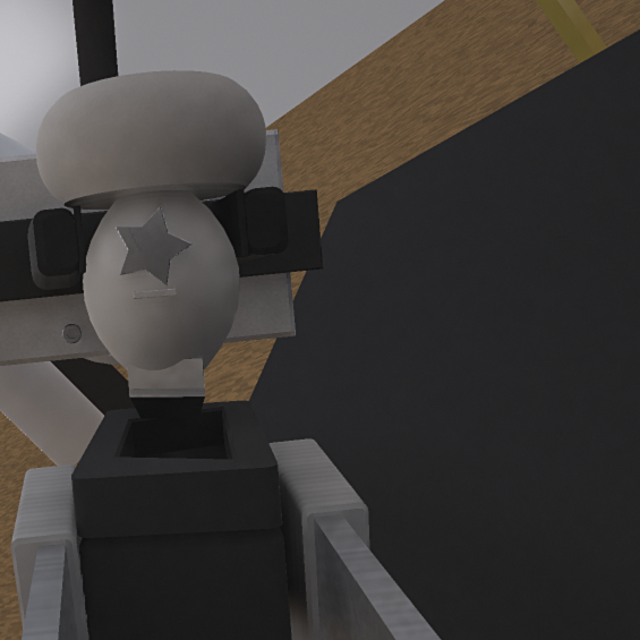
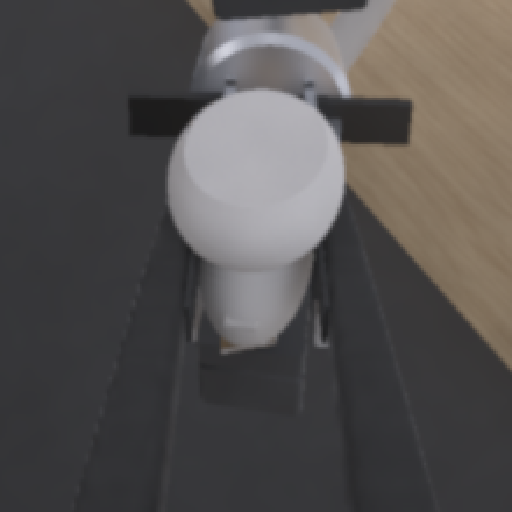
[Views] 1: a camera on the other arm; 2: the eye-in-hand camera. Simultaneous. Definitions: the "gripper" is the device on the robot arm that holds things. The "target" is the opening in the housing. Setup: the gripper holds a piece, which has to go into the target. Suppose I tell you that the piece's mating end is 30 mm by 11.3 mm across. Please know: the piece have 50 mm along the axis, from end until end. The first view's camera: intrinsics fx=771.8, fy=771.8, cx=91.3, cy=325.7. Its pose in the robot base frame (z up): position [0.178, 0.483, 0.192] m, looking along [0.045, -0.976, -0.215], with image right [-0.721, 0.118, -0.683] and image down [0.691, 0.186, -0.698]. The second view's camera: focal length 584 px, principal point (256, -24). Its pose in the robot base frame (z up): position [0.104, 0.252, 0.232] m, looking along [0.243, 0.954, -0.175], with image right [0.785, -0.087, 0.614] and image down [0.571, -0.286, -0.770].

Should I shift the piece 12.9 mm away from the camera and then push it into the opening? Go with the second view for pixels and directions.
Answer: Yes. It's already straight, so go ahead.
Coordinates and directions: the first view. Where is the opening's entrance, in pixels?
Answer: (175, 432)
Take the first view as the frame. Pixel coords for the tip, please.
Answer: (171, 406)
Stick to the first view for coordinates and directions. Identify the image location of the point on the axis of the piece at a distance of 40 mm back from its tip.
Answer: (151, 161)
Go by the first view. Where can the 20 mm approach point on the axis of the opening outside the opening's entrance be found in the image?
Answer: (163, 297)
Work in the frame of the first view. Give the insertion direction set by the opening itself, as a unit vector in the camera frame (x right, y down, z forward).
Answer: [0.10, 0.99, 0.07]
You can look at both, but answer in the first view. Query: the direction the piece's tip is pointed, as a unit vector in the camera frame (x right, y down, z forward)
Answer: [0.09, 0.99, 0.07]
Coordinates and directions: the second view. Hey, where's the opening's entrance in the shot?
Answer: (262, 264)
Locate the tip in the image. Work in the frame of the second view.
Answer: (258, 305)
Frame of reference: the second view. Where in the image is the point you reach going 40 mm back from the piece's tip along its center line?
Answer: (256, 177)
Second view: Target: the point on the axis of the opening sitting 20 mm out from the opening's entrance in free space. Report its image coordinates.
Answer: (262, 206)
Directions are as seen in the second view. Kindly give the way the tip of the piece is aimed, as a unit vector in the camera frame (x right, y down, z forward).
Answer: [0.01, 0.91, 0.41]
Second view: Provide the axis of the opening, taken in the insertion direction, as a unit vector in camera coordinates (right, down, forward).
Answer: [0.00, 0.91, 0.41]
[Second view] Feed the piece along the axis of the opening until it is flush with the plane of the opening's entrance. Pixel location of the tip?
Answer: (258, 310)
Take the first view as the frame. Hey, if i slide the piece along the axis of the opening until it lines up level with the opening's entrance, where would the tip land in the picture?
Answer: (172, 416)
